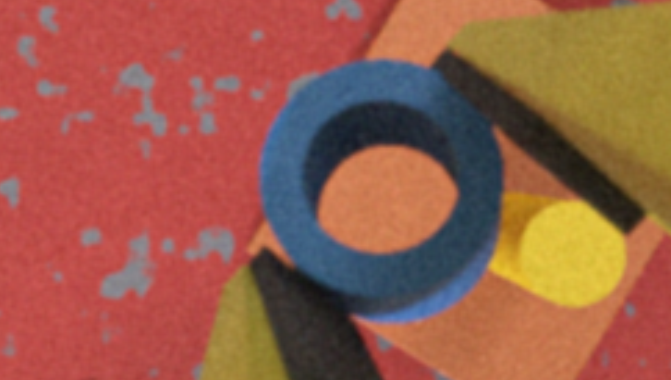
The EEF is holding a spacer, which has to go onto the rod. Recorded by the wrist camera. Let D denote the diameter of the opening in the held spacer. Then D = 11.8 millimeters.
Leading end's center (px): (389, 214)
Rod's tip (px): (573, 254)
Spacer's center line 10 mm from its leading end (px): (382, 186)
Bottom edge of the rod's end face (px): (573, 306)
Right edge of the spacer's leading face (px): (501, 211)
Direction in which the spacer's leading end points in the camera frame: [0.18, 0.31, 0.93]
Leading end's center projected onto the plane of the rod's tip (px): (379, 209)
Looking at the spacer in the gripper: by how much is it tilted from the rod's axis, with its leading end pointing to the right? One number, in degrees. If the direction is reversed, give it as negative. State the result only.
7.3
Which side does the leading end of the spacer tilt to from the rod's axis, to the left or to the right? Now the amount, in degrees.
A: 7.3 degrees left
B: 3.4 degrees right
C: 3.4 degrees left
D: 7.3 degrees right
D
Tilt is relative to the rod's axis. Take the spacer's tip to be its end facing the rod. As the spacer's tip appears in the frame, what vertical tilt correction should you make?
Tip tilted up
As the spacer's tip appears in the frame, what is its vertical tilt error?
Tip tilted down
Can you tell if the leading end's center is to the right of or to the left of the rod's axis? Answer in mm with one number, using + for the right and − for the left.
-17.5
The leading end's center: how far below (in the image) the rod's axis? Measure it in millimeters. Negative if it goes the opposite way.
-4.0
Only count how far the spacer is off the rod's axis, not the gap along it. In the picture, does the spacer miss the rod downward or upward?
It misses upward in the picture.
